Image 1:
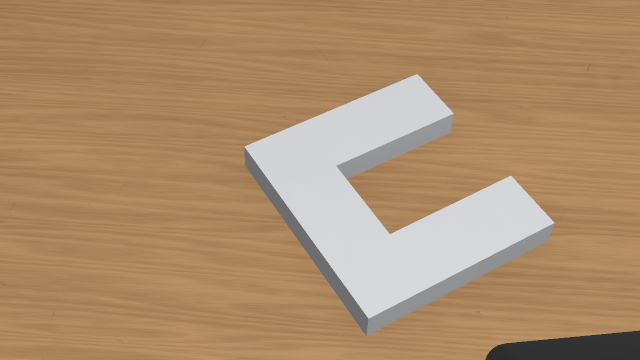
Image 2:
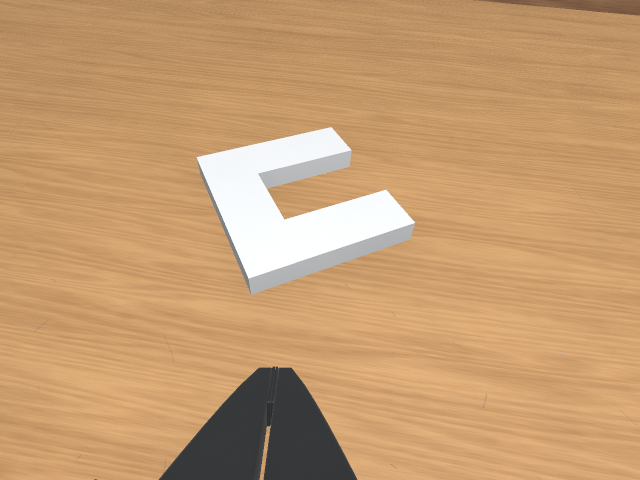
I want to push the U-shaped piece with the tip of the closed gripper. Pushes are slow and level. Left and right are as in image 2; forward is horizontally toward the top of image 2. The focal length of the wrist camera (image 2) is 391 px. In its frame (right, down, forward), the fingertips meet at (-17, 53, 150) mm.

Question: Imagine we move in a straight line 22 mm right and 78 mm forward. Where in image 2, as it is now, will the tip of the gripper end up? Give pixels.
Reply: (328, 231)

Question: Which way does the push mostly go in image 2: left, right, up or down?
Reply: up

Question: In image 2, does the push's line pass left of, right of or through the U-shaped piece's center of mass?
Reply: Right of it

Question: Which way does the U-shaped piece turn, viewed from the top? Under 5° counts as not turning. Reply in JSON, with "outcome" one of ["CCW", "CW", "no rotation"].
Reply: {"outcome": "CCW"}

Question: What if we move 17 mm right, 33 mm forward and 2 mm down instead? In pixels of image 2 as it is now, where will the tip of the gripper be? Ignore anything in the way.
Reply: (319, 308)
